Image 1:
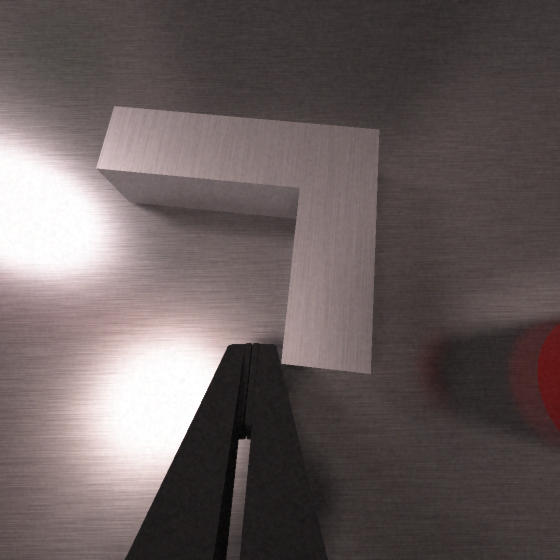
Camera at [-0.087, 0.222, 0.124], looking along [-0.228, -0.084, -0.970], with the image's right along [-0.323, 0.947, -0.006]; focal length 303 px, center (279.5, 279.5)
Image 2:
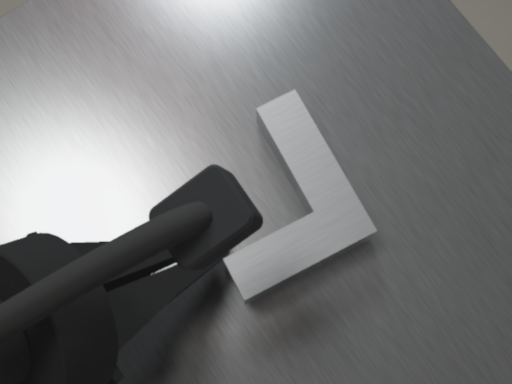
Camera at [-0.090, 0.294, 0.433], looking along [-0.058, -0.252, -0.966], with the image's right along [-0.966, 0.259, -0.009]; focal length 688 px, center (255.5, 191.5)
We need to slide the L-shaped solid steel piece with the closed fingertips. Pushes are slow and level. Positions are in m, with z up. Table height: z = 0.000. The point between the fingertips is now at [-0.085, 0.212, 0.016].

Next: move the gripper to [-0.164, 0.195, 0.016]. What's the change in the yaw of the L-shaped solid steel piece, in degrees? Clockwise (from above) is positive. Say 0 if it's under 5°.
0
